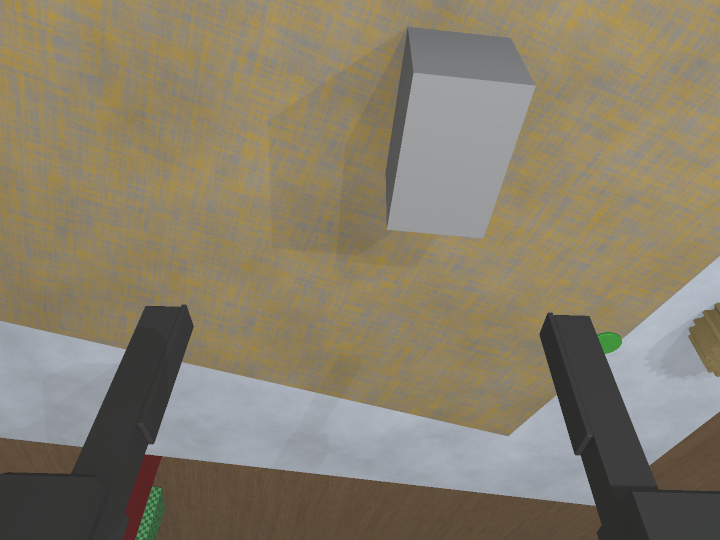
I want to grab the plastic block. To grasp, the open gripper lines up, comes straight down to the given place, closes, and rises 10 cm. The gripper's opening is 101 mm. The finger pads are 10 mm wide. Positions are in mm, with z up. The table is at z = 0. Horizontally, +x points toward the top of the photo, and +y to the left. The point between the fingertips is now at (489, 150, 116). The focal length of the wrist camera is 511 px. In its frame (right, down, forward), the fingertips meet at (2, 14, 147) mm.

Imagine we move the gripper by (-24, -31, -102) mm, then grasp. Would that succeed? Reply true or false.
true

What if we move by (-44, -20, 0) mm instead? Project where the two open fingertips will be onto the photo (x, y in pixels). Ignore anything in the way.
(276, 400) and (569, 407)

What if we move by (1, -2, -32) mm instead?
(221, 240) and (526, 247)
